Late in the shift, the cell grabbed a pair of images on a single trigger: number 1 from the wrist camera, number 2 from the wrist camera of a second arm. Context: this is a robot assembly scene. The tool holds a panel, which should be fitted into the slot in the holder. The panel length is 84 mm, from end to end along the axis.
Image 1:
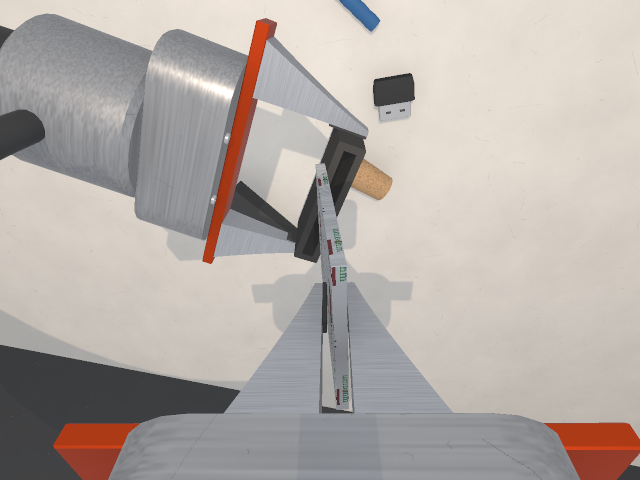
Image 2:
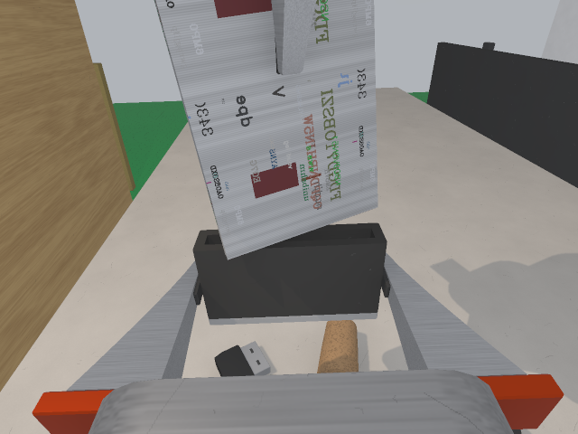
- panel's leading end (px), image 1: [322, 221]
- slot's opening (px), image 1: [326, 208]
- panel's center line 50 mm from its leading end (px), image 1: [331, 280]
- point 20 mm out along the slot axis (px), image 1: [326, 230]
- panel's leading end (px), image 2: [305, 229]
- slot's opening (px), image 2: [289, 236]
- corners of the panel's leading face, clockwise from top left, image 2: [225, 254], [371, 203], [377, 207], [227, 260]
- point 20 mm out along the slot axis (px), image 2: [286, 187]
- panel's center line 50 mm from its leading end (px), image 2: [285, 86]
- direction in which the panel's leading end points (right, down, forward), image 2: [0.14, 0.87, 0.47]
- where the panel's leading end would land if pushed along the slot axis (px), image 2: [305, 235]
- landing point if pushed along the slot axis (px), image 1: [322, 218]
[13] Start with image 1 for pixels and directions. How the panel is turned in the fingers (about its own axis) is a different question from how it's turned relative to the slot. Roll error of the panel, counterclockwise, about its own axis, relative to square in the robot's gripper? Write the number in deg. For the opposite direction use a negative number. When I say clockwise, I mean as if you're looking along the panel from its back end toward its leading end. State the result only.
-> 0.2
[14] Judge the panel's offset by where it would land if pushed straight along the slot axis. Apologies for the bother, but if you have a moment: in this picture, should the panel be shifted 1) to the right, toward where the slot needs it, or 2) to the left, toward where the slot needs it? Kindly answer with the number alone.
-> 1
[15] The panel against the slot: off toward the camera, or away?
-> away
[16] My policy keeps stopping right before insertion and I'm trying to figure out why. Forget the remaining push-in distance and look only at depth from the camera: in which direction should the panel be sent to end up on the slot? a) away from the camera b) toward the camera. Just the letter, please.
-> b
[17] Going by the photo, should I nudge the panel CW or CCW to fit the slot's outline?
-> Nudge it 22.2° CW.
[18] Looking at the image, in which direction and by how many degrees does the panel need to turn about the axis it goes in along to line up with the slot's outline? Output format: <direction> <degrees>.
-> clockwise 22.2
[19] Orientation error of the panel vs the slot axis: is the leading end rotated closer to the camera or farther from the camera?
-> farther
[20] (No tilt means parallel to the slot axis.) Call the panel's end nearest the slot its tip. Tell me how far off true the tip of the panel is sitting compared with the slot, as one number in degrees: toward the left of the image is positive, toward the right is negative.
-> 4.3°
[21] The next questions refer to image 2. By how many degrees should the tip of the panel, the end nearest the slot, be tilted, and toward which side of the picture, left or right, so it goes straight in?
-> 5.8° to the left
